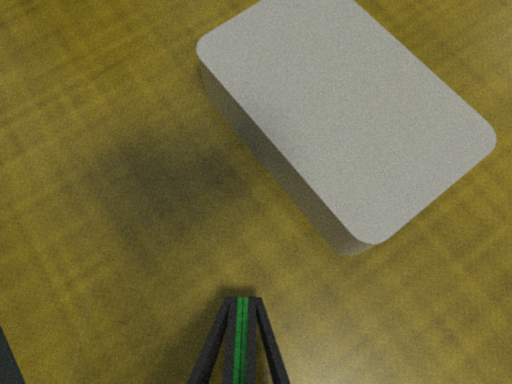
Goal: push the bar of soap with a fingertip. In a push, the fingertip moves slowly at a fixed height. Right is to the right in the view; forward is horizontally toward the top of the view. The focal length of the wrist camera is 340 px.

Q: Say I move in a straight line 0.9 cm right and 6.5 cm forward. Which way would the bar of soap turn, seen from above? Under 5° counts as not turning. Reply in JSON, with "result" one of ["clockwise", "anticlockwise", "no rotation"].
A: {"result": "clockwise"}

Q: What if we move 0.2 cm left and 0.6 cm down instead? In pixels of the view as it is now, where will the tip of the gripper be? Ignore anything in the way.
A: (236, 302)
